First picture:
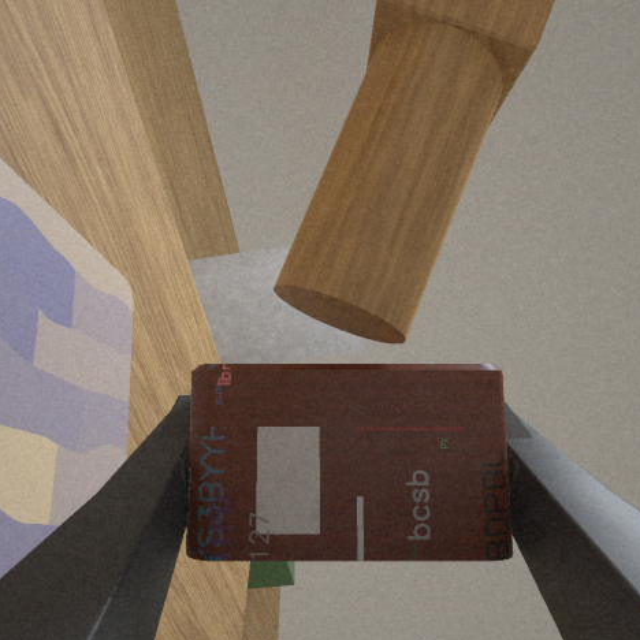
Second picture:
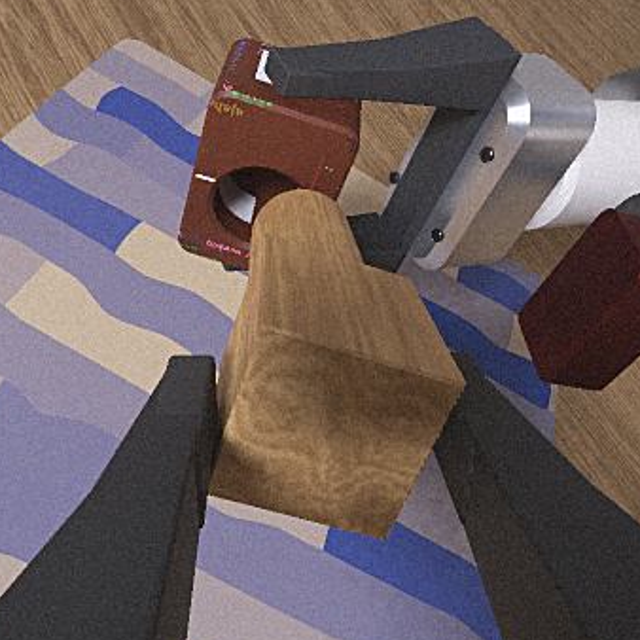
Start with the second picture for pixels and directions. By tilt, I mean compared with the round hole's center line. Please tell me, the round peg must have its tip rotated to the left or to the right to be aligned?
To the right.
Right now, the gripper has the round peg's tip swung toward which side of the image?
Left
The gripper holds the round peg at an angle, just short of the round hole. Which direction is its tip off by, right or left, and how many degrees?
Left, 4 degrees
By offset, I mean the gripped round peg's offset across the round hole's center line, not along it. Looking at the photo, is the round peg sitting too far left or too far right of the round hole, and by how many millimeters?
Too far right, 12.5 mm
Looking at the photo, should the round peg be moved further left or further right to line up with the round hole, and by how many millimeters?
Further left, 12.5 mm
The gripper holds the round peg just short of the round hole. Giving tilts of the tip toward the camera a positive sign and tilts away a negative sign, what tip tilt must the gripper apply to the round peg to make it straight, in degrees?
+22°
